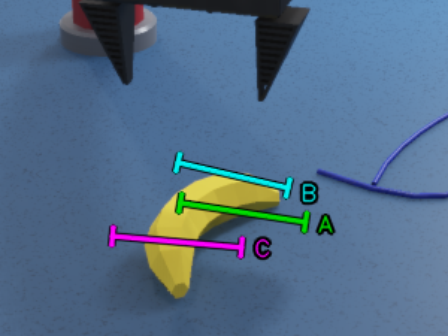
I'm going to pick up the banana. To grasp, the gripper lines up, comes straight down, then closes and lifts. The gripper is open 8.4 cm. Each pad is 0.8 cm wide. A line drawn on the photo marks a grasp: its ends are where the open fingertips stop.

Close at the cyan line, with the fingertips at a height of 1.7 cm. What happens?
It slips out as the fingers close.
